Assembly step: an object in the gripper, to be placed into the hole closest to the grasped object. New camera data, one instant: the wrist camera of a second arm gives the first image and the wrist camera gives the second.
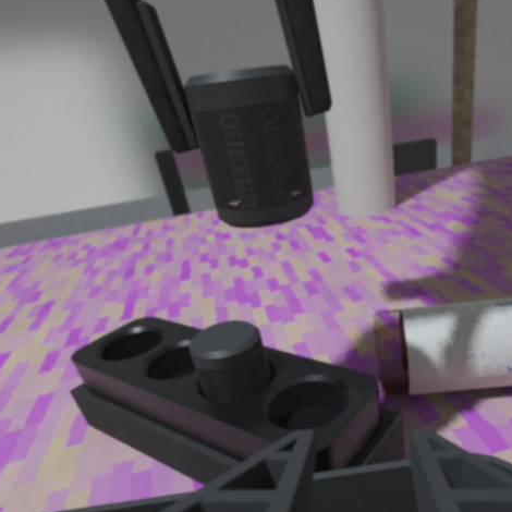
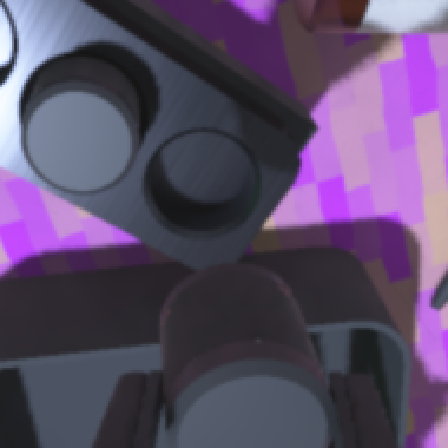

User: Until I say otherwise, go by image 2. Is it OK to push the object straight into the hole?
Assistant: Yes. It's lined up and straight, so guide it straight in.

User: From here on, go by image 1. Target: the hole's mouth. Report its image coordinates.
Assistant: [306, 400]

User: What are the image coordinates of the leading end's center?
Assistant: [268, 215]

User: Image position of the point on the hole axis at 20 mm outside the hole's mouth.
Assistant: [298, 359]

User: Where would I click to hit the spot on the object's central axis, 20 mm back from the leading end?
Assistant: [253, 145]

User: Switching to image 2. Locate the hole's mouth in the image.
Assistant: [202, 186]

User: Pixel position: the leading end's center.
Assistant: [229, 319]

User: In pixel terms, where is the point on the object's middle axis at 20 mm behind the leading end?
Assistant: [240, 374]

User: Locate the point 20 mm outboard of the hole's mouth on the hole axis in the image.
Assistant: [208, 214]

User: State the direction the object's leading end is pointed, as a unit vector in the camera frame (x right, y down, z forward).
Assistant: [-0.13, -0.51, 0.85]

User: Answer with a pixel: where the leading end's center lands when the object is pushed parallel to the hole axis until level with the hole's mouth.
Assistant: [202, 186]

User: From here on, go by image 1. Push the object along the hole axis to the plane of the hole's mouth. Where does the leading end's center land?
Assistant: [305, 400]

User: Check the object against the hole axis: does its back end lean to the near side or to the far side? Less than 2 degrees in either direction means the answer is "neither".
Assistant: neither
